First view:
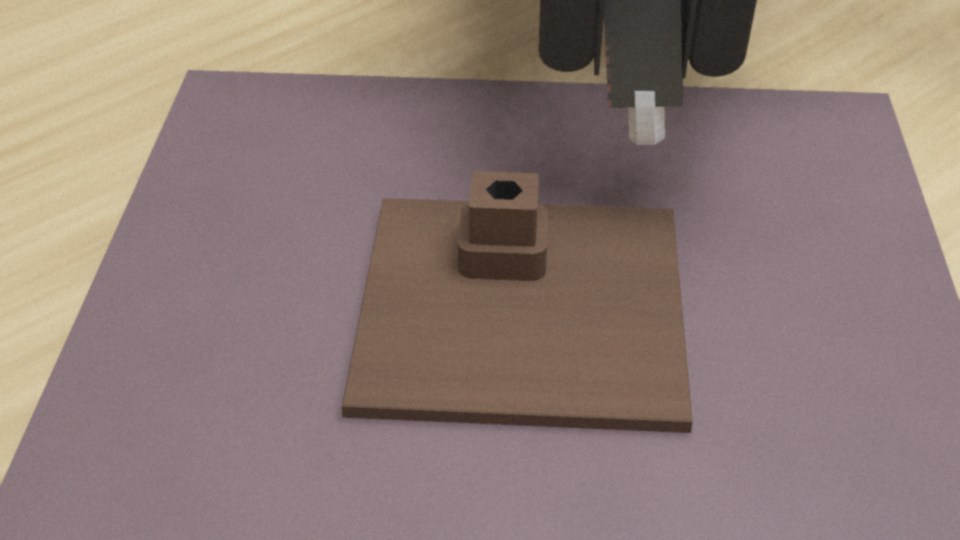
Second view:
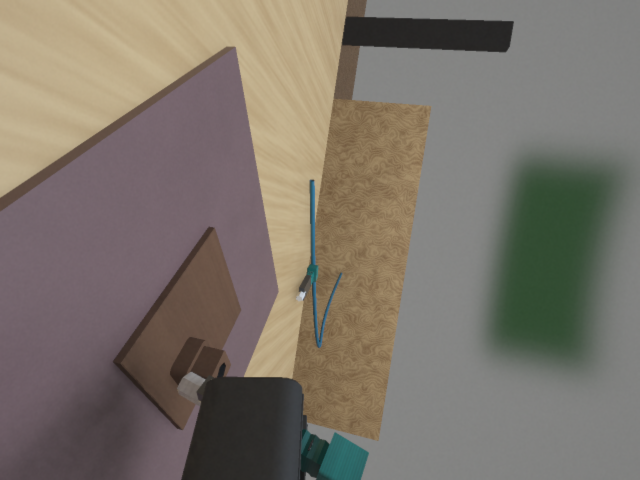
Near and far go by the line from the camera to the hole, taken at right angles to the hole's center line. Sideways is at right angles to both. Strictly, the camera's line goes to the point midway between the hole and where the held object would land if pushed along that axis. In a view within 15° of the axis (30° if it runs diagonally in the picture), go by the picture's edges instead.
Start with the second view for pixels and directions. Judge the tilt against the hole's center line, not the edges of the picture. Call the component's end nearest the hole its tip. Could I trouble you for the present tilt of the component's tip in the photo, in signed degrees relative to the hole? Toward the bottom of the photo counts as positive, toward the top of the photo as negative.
-13°

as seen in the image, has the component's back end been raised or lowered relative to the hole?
it's been lowered.

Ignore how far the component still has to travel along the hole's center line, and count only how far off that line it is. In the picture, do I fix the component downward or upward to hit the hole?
Fix it upward in the picture.

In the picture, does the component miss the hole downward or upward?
It misses downward in the picture.

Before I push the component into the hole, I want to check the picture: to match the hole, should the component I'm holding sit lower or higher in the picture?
higher

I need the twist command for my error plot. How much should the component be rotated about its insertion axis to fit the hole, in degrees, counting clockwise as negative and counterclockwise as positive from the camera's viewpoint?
6°

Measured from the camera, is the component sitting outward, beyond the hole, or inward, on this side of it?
Inward

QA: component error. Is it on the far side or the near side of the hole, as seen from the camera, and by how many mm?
Near side, 29.1 mm
